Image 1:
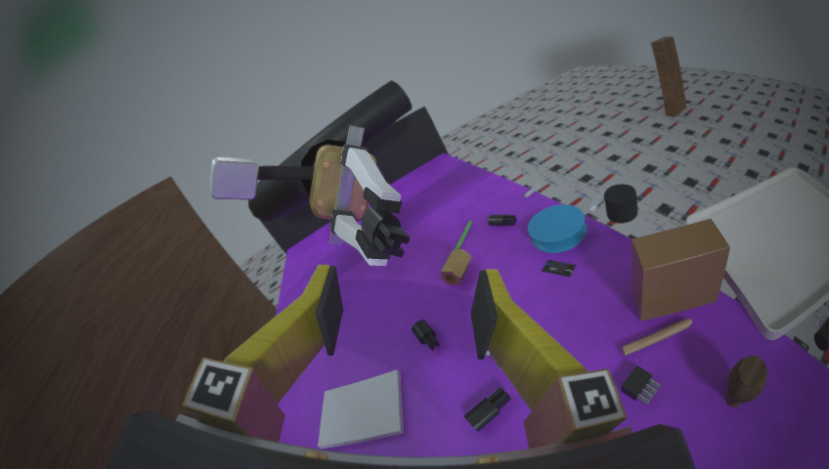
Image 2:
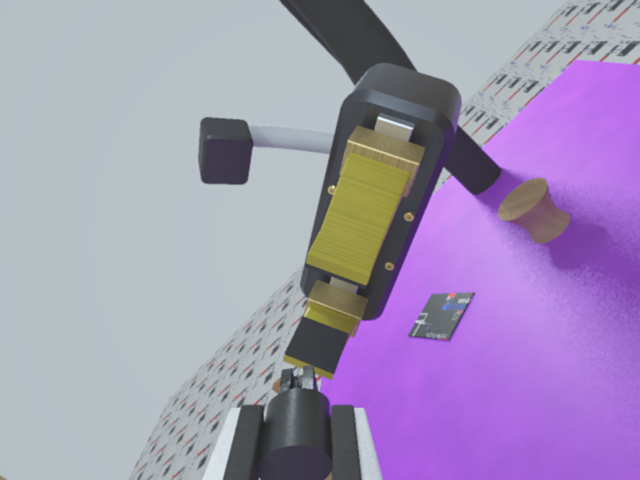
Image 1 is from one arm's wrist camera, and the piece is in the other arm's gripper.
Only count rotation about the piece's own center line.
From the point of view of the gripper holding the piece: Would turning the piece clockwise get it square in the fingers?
Yes
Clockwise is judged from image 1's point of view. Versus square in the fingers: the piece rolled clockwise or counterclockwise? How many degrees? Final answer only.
Clockwise, 10.2°
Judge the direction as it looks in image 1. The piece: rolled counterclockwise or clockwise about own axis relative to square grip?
Clockwise
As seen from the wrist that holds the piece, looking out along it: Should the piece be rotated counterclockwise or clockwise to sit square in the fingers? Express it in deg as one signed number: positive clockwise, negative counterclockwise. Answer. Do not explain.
+10.2
